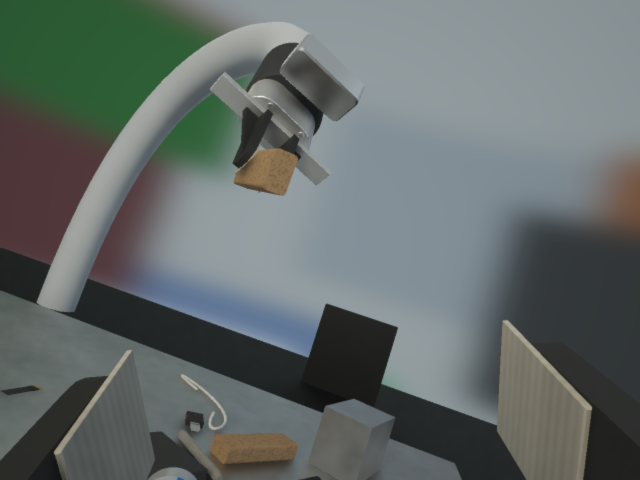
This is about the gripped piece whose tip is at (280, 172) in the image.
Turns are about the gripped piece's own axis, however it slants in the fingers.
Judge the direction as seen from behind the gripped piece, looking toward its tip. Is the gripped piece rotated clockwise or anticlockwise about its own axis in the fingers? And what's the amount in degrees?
Clockwise, 18°

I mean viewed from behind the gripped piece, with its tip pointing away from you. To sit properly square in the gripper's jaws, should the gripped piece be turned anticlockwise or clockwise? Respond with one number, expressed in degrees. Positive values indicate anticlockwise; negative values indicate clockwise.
18
